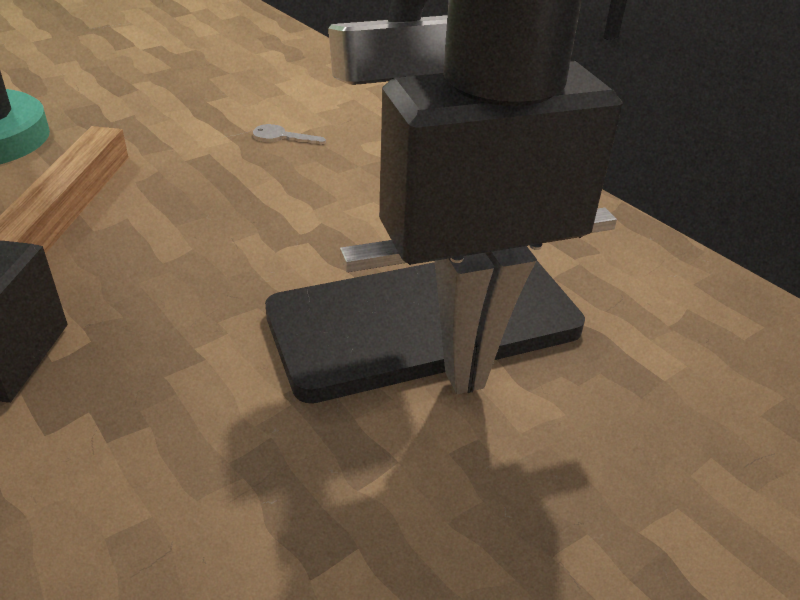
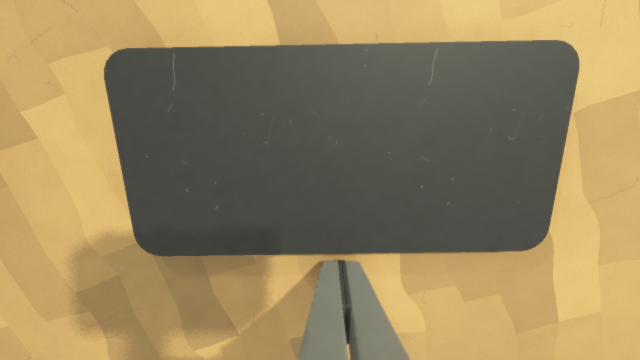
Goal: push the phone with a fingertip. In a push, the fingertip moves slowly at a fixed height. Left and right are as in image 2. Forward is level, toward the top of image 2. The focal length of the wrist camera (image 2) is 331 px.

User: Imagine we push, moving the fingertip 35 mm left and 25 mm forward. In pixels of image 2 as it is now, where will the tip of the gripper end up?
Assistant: (252, 218)

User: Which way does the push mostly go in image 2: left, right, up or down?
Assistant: left

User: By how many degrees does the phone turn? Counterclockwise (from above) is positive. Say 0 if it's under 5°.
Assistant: -14
